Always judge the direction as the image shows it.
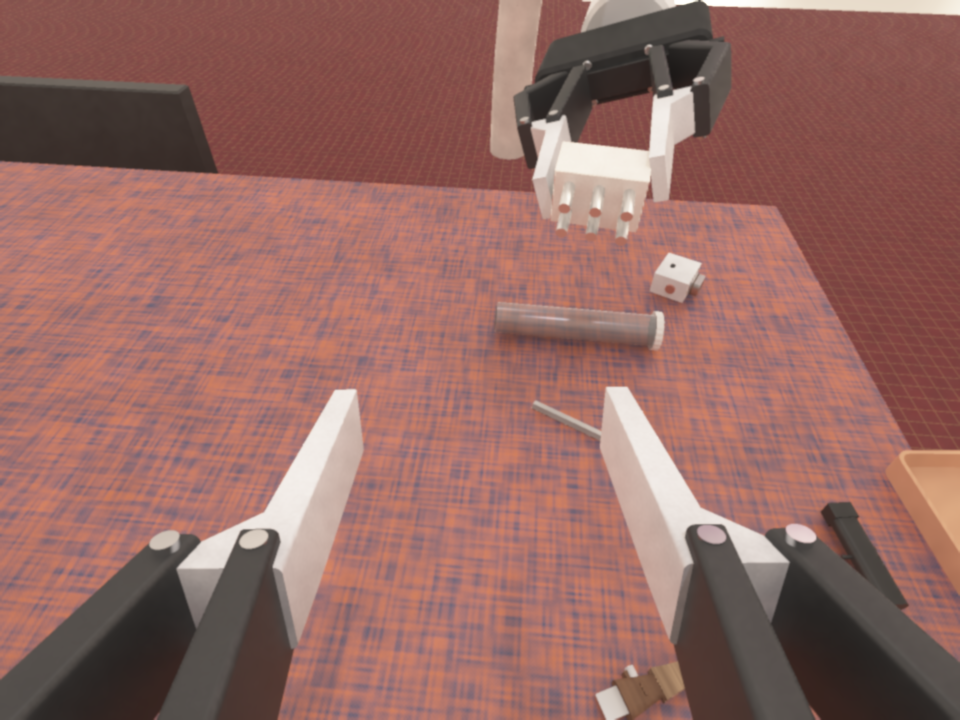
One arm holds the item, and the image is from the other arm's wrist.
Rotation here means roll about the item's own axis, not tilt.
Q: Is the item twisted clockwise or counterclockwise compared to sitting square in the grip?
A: clockwise
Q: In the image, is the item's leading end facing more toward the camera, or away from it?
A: toward
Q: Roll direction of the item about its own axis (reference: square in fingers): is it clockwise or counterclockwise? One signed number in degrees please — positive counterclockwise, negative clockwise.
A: -18.3
